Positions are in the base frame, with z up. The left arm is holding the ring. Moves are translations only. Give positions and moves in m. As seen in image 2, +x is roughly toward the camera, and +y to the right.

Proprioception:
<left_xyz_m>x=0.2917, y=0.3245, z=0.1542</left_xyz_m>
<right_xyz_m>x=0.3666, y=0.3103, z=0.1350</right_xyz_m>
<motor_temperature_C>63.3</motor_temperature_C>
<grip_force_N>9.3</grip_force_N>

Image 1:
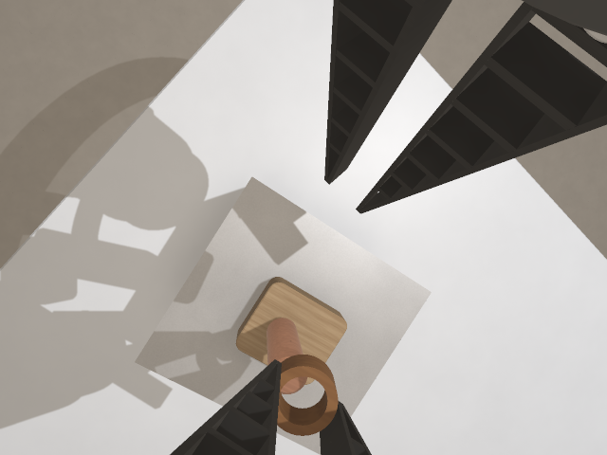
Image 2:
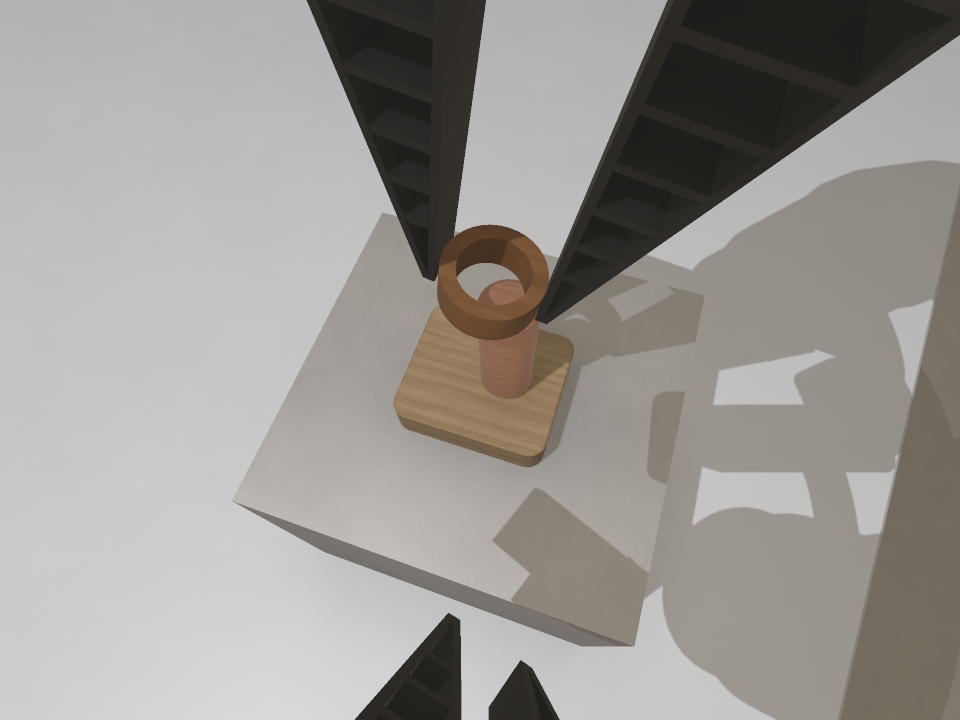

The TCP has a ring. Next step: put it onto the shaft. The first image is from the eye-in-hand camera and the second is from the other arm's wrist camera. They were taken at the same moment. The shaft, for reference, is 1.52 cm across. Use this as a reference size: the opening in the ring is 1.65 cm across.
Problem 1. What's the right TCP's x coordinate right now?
0.3666
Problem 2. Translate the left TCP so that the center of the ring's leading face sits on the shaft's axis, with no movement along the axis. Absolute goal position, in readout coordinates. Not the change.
x=0.2919, y=0.3293, z=0.1542
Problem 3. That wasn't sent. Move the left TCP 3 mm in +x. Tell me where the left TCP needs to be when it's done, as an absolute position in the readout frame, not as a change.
x=0.2947, y=0.3245, z=0.1542
